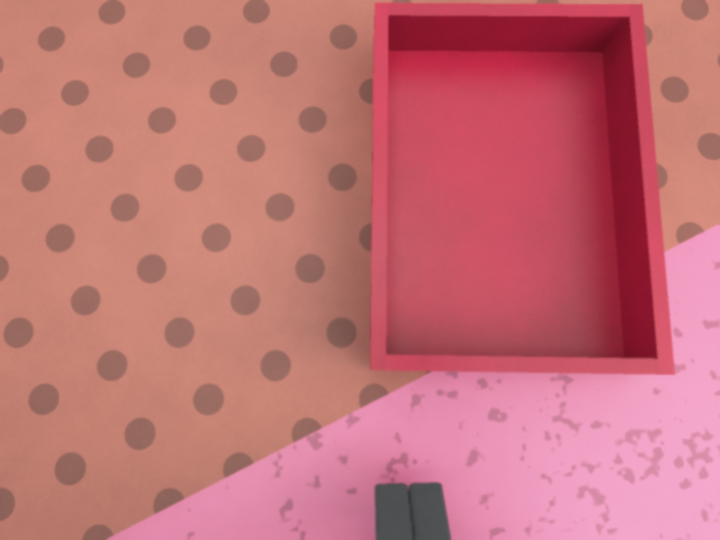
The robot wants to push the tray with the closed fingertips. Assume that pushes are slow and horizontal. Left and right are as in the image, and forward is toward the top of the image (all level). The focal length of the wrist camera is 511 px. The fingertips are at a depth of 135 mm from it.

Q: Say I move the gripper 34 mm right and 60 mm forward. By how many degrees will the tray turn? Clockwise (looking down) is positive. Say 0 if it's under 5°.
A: -8
